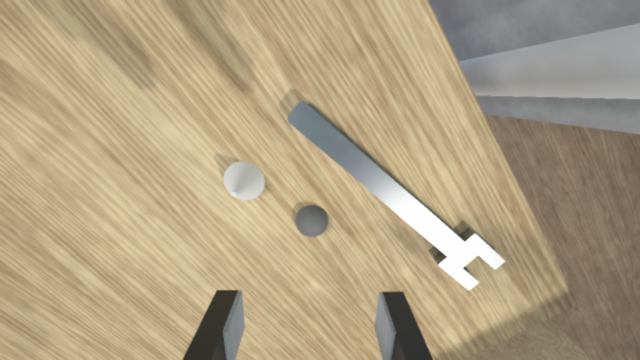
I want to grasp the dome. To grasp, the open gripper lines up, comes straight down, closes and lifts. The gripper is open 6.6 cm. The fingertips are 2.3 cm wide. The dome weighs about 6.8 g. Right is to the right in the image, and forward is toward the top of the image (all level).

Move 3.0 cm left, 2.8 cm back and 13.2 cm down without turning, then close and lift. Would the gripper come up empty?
Yes.
